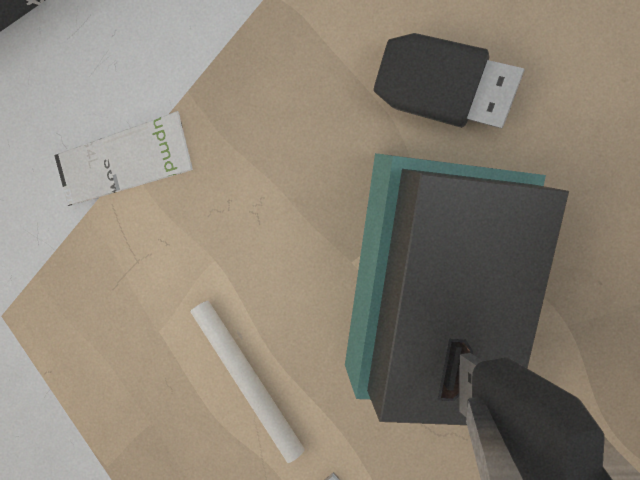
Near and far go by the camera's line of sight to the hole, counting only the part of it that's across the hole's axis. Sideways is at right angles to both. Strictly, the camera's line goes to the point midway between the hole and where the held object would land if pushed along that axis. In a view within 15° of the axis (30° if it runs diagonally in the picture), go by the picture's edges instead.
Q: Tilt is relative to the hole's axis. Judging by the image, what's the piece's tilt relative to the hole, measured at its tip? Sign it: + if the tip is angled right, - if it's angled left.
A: -10°

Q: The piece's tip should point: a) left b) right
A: b

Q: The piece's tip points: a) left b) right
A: a

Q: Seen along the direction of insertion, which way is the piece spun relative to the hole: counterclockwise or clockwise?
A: It's spun counterclockwise.

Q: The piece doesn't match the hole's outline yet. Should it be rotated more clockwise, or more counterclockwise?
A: It should be rotated more clockwise.

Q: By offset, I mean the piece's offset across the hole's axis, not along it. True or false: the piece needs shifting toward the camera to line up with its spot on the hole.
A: True
